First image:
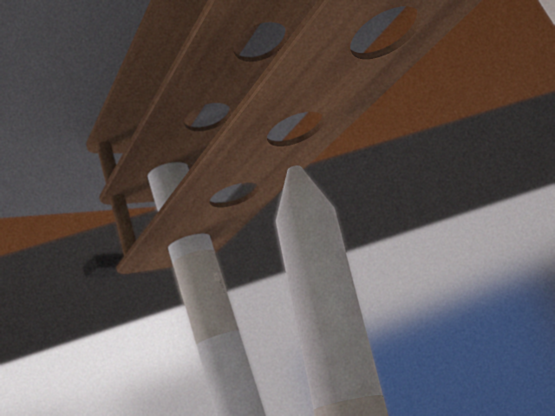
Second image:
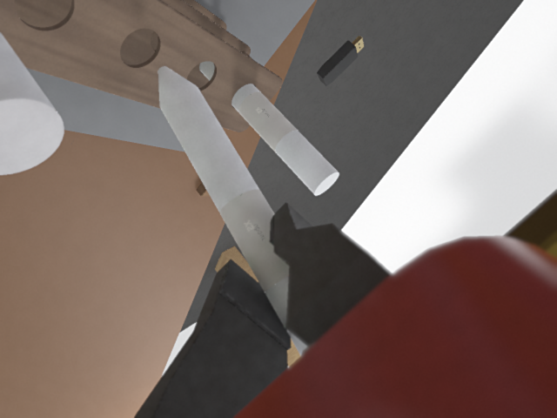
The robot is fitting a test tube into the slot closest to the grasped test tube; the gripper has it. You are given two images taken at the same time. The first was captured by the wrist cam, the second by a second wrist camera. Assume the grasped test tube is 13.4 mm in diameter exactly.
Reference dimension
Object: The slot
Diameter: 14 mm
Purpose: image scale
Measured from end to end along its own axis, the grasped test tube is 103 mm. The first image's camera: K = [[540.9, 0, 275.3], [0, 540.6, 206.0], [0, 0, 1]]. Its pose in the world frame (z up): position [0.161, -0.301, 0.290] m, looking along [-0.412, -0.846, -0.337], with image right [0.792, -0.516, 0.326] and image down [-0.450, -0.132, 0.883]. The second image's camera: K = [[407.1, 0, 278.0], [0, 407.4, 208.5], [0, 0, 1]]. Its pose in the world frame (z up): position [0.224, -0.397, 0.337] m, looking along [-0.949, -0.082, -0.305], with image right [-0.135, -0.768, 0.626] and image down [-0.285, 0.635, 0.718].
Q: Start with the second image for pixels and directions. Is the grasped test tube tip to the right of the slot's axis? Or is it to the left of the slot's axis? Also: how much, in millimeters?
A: 0.8 mm right

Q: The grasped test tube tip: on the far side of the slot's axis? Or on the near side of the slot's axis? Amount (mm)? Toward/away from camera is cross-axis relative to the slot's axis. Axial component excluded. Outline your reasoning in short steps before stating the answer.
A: The second image: tip at [163, 70], slot at [140, 48]
The first image: tip at [294, 169], slot at [295, 129]
Let g be the gap along the axis, d the offset away from the second image's camera, and s the offset to the right in the second image
s ≈ 0.8 mm
In the second image it looks 8.7 mm out along the axis: 0.71 g + 0.71 d = 8.7
In the first image it looks -3.7 mm across the axis (right is positive): -0.9 d + 0.44 s = -3.7
Solving: g = 7.8 mm, d = 4.5 mm
=> 4.5 mm to the far side

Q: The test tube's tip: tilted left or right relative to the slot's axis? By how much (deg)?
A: 9° right

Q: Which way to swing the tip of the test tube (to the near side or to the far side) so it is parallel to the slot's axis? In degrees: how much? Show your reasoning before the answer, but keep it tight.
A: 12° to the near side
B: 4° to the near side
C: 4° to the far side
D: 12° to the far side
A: If it were straight, the test tube would be seen about 48° from end-on
It's seen about 52° from end-on
Its rear end leans 52 - 48 = 4° to the far side, so its tip points to the near side
=> C
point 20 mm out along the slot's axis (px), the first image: [327, 206]
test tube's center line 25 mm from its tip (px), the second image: [198, 131]
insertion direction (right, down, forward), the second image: [-0.63, -0.72, 0.30]
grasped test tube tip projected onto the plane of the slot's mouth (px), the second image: [150, 55]
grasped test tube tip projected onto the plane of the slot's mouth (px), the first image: [283, 140]
